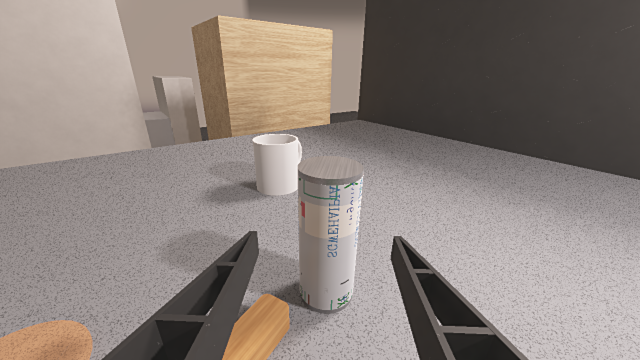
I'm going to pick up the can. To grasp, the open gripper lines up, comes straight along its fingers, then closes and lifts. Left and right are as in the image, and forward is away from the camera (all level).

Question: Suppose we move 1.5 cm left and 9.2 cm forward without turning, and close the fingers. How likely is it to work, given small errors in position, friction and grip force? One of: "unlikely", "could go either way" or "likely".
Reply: unlikely

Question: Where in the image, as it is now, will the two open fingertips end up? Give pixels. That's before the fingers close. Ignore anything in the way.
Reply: [264, 172] and [343, 174]

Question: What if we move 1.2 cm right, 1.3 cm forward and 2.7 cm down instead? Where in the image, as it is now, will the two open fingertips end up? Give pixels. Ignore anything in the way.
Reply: [288, 266] and [401, 270]

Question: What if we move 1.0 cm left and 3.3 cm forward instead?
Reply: [253, 208] and [360, 211]
